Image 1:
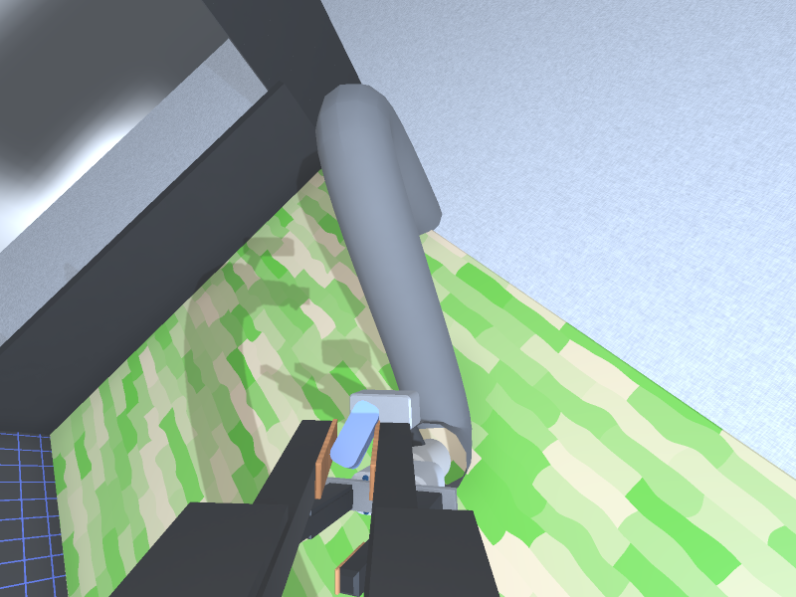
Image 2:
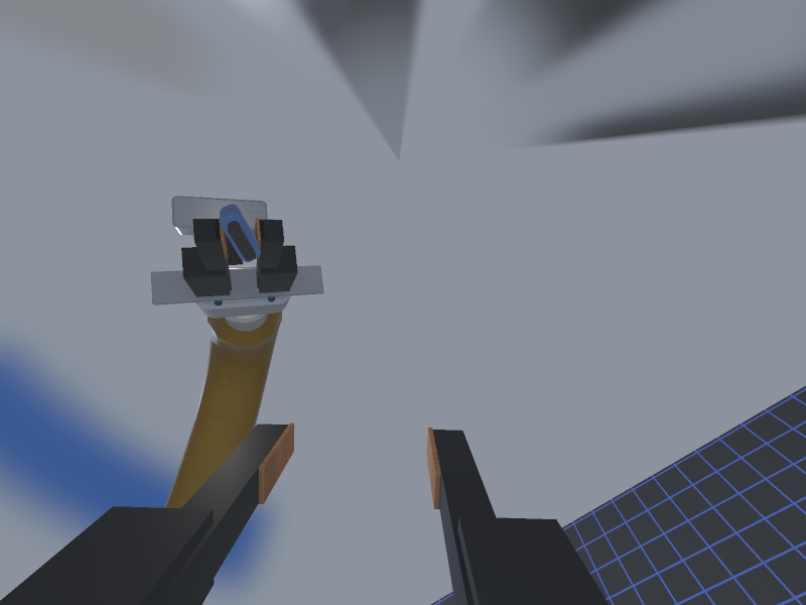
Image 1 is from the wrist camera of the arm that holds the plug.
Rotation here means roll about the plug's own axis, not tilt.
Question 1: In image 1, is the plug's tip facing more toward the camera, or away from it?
Away

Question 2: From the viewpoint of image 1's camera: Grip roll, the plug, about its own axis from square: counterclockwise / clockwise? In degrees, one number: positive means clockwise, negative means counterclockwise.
25

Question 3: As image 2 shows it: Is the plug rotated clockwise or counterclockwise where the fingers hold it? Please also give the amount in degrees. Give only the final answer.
Counterclockwise, 25 degrees
